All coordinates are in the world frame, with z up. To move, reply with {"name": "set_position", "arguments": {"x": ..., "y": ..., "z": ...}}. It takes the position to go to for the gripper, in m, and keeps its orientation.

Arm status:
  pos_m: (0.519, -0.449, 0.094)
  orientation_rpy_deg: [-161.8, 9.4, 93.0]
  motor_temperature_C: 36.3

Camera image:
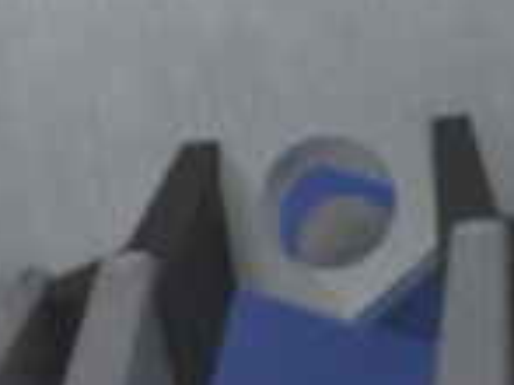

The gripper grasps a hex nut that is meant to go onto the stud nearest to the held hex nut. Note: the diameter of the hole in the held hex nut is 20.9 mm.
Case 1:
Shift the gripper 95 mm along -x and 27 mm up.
{"name": "set_position", "arguments": {"x": 0.424, "y": -0.449, "z": 0.121}}
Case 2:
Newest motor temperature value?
36.3 C
